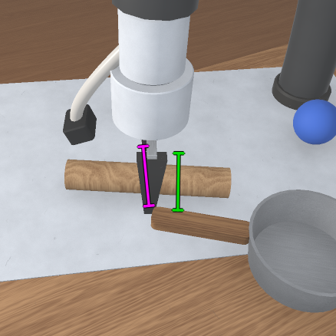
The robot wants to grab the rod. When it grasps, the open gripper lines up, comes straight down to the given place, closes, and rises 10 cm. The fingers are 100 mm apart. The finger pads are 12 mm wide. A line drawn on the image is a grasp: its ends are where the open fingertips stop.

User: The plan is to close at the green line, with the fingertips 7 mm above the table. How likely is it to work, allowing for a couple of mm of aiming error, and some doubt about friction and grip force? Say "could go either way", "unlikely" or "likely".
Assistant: likely
